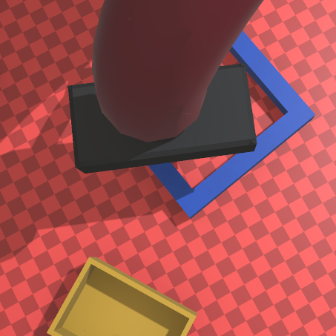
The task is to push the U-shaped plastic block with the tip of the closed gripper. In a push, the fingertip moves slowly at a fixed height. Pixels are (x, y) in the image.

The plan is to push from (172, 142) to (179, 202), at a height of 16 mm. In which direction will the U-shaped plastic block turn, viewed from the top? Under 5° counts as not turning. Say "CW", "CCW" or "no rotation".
CCW

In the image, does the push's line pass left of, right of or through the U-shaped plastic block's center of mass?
Left of it

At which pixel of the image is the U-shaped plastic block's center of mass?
(225, 133)
